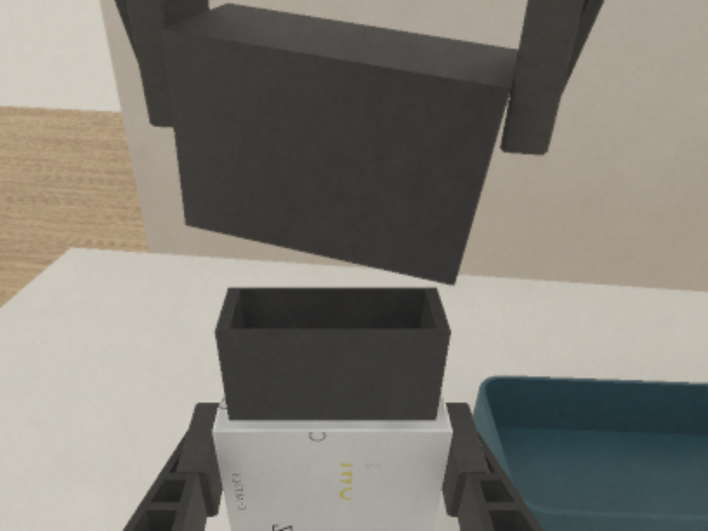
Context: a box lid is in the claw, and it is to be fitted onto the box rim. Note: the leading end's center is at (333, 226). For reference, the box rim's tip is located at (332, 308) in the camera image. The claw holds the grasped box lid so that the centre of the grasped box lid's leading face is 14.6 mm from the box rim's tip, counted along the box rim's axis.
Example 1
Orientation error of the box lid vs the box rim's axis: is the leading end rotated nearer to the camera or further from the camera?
further
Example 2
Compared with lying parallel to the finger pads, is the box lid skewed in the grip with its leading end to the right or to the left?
left
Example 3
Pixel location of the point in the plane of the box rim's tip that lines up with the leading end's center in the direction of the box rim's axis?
(332, 294)
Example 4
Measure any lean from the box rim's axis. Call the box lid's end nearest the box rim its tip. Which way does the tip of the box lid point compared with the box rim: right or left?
Left
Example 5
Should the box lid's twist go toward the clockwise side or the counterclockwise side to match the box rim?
counterclockwise
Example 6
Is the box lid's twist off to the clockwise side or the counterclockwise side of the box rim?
clockwise
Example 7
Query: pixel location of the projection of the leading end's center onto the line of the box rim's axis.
(332, 238)
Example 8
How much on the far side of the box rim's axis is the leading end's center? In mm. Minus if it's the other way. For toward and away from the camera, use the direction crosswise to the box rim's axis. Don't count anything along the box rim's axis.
6.0
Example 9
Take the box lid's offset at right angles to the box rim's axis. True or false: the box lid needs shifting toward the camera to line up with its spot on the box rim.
True
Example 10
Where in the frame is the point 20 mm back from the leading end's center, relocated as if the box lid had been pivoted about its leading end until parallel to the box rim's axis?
(333, 111)
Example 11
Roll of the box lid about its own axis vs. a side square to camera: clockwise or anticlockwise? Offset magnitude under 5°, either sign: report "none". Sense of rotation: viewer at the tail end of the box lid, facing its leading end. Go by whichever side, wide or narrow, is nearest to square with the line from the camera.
clockwise
